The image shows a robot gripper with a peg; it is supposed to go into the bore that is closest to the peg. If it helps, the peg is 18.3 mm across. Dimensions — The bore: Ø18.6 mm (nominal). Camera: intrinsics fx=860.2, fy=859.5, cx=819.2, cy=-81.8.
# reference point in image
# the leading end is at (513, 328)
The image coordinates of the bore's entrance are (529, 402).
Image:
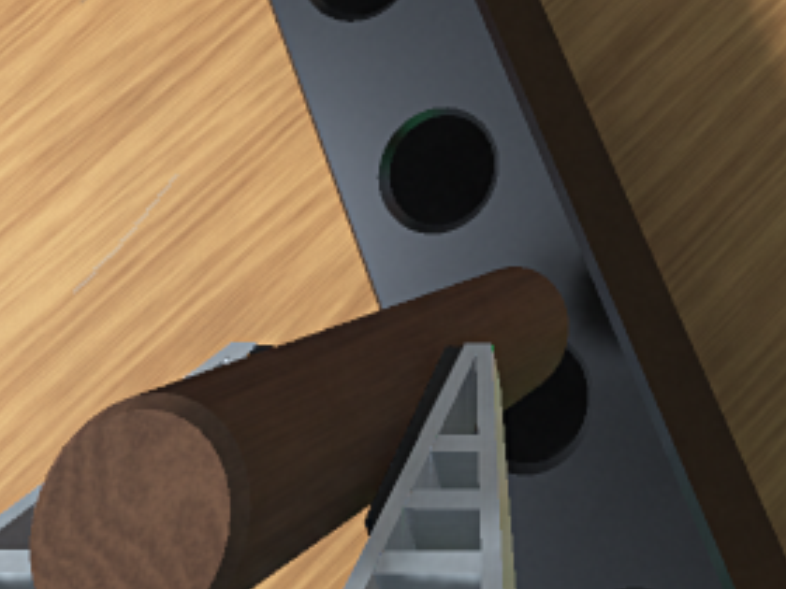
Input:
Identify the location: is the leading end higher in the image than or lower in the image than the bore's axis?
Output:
Higher
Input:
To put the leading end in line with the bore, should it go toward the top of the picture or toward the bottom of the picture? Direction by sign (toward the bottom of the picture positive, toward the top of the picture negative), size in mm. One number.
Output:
13
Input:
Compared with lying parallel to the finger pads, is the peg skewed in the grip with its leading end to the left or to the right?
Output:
Right
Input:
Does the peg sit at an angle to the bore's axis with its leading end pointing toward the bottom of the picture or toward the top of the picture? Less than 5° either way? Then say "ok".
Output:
ok
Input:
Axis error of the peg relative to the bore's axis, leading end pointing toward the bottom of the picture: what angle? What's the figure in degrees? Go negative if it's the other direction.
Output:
0
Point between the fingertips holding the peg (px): (367, 363)
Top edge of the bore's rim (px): (533, 340)
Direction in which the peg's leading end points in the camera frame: [0.09, 0.24, 0.97]
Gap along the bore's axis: 11 mm
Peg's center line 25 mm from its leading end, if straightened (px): (436, 374)
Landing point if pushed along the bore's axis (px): (537, 314)
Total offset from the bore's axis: 13 mm
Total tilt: 3°
